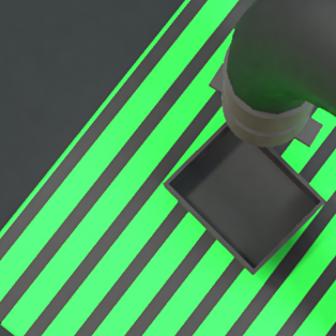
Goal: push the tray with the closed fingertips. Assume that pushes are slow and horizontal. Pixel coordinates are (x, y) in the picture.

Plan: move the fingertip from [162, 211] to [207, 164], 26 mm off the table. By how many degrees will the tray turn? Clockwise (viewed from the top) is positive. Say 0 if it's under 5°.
30
